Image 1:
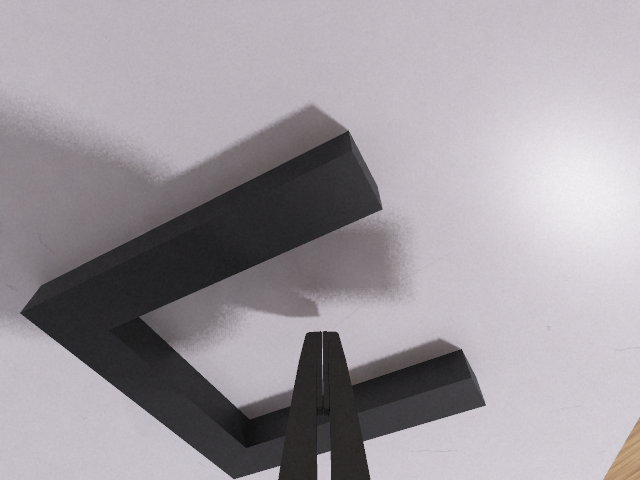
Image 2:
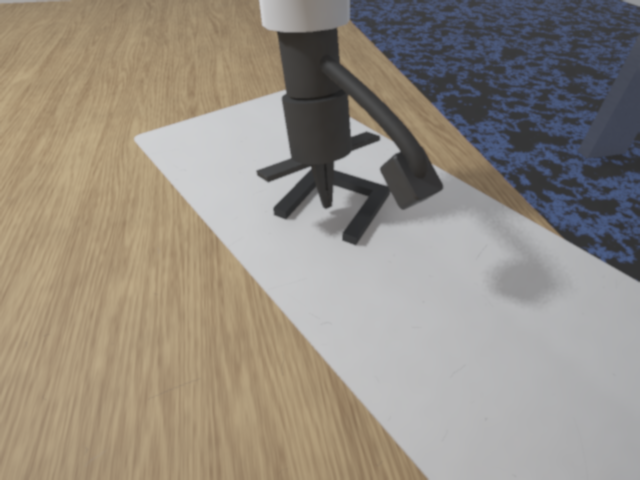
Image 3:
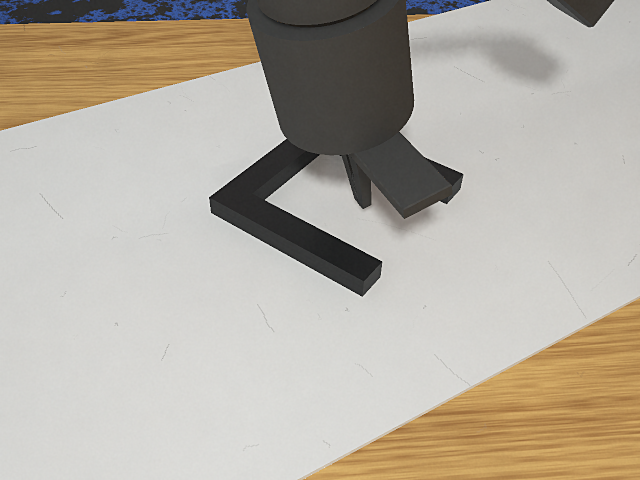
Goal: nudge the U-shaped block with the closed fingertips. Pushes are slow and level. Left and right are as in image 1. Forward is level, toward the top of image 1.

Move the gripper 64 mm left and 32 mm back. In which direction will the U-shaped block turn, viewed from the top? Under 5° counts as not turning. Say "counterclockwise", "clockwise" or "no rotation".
no rotation

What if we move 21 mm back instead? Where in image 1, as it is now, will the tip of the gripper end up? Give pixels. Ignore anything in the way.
(322, 383)

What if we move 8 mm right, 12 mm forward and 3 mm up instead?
(353, 313)
